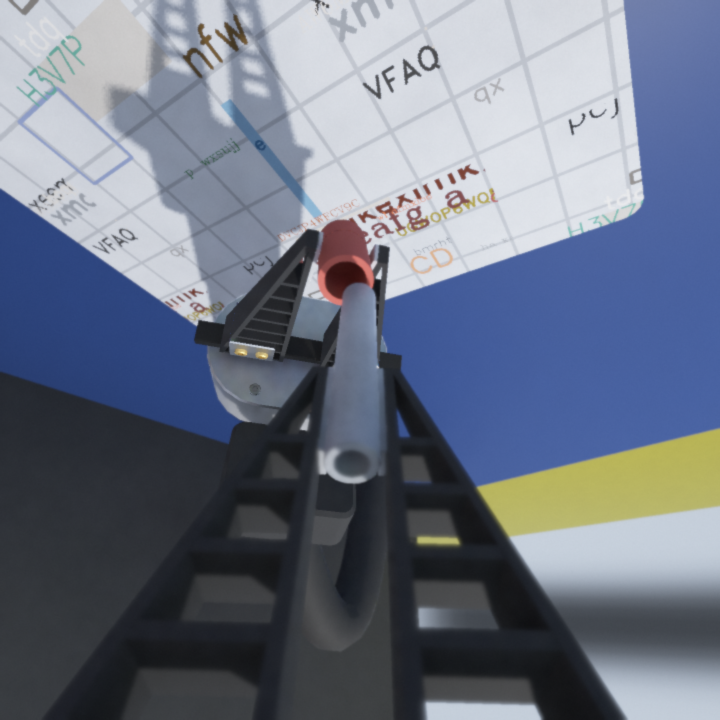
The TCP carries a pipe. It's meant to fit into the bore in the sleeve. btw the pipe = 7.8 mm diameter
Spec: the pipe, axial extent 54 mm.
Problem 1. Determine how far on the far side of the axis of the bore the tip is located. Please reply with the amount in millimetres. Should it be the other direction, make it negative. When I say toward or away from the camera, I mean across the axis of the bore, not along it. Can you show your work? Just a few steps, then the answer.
Tip at (358, 298), bore at (345, 281)
Gap along the axis ≈ 2.8 mm
Pushed straight in, it lands at (358, 292)
Its miss has a component of 13.0 px farther from the camera
Scale that way ≈ 3.75 px/mm
Offset = 13.0 / 3.75 = 3.5 mm
Answer: 3.5
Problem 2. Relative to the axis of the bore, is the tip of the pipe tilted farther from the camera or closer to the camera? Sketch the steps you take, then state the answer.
Tip at (358, 298)
50 mm back along its center line: (352, 441)
If it were straight, that would be at (381, 460)
The difference has a component of 20.2 px closer to the camera
At about 4.66 px/mm, that's 20.2 / 4.66 = 4.3 mm
Its tail end leans asin(4.3 / 50) = 5° that way, so its tip points farther from the camera
Answer: farther
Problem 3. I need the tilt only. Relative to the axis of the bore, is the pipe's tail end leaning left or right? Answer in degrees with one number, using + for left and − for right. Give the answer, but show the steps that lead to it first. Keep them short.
Tip at (358, 298)
50 mm back along its center line: (352, 441)
If it were straight, that would be at (381, 460)
The difference has a component of 26.5 px left
At about 6.82 px/mm, that's 26.5 / 6.82 = 3.9 mm
Its tail end leans asin(3.9 / 50) = 4° that way, so its tip points right
Answer: 4
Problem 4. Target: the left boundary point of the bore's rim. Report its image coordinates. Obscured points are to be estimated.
(324, 283)
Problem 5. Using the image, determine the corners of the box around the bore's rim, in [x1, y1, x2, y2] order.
[324, 261, 366, 299]
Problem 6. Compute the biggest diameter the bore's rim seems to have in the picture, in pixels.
43 px
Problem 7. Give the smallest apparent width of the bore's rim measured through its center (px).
38 px
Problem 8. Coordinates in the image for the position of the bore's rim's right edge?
(366, 278)
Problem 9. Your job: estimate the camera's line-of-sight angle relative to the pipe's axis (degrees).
24°
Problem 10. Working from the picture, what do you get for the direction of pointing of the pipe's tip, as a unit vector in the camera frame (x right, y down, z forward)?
[0.02, -0.53, 0.85]
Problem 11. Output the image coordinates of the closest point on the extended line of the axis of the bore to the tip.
(346, 286)
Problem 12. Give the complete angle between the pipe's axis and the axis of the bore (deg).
7°
